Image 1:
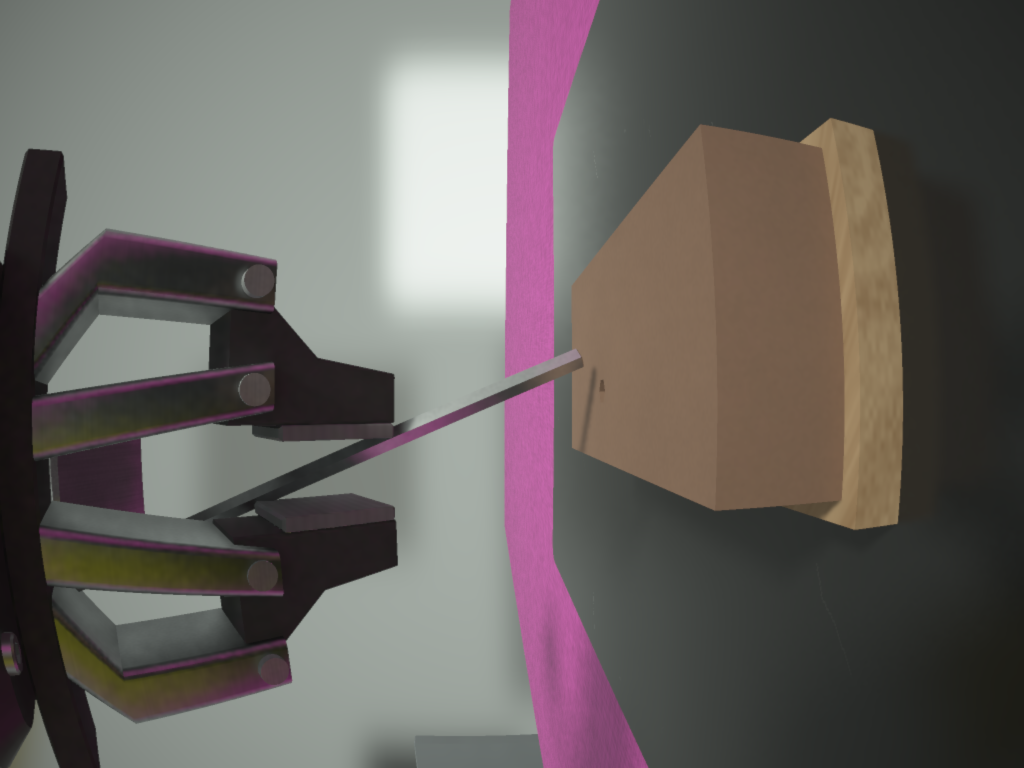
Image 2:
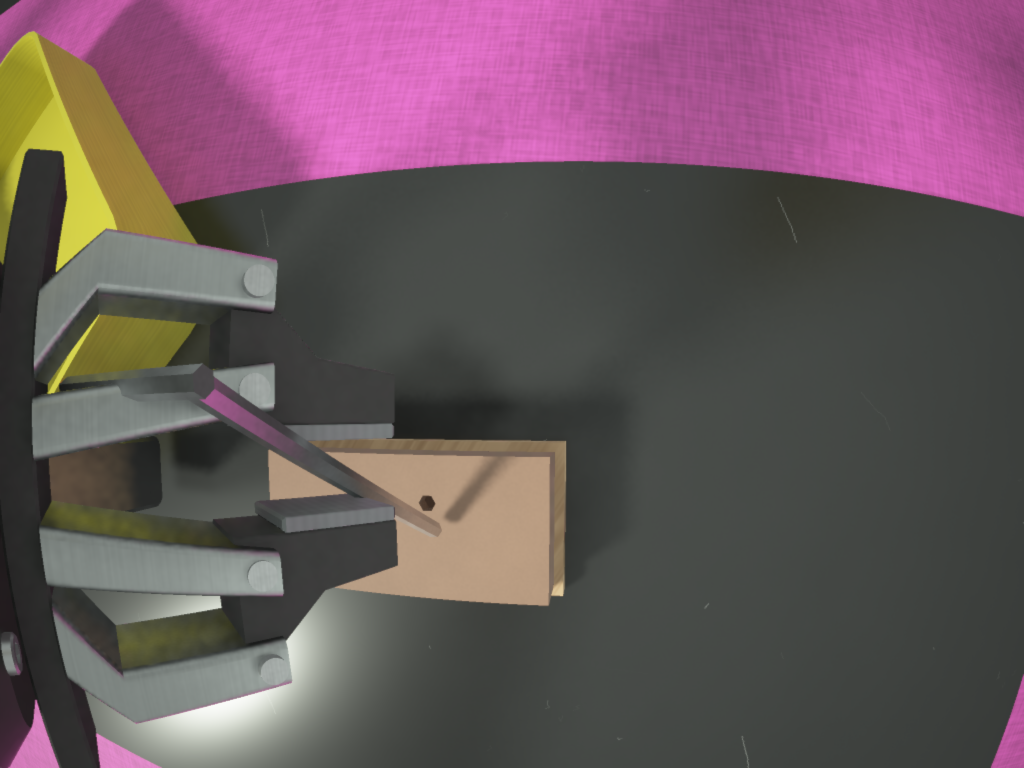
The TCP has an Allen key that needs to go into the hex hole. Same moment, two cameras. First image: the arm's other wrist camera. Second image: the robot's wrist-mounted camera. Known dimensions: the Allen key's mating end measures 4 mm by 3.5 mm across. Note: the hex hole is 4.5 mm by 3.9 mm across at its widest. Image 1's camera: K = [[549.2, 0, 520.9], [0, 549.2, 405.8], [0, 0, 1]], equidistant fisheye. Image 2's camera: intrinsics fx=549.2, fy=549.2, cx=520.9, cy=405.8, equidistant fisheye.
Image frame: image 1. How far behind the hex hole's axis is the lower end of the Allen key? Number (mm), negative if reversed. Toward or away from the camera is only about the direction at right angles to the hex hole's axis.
3.3
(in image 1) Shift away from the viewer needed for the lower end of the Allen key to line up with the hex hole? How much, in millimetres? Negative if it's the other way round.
-3.3
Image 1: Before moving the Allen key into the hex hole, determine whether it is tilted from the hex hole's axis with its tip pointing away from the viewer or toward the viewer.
Away
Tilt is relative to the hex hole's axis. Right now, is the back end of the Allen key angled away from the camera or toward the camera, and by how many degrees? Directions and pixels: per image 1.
Toward the camera, 6 degrees
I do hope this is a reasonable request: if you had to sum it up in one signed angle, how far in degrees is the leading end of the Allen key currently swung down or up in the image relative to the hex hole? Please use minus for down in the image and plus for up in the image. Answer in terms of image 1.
+23°
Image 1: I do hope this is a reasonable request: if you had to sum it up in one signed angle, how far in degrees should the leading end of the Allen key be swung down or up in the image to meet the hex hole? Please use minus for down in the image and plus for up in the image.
-23°
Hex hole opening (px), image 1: [602, 391]
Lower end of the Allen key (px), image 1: [579, 357]
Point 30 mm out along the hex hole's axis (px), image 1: [425, 390]
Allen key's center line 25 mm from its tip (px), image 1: [447, 414]
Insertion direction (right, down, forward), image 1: [1.00, 0.00, 0.08]
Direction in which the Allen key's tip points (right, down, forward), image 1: [0.91, -0.39, 0.14]
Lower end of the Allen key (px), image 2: [434, 530]
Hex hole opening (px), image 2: [427, 503]
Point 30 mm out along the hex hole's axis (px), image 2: [380, 528]
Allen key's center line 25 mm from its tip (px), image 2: [392, 506]
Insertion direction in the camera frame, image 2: [0.14, 0.00, 0.99]
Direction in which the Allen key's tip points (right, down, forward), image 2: [0.20, 0.39, 0.90]
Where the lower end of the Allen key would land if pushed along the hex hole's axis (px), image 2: [438, 527]
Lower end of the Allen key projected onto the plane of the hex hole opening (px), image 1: [598, 358]
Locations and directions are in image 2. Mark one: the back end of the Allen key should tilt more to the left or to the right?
right
